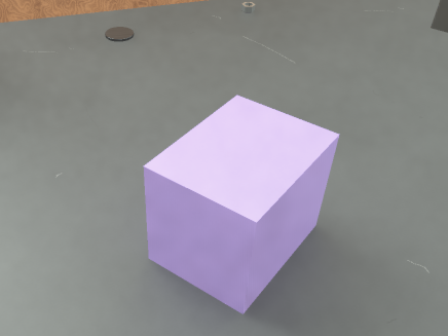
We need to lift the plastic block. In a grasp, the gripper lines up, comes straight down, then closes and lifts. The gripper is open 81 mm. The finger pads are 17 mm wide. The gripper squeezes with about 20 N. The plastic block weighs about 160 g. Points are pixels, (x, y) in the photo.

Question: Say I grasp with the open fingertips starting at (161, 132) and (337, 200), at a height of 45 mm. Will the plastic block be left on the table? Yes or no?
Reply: No
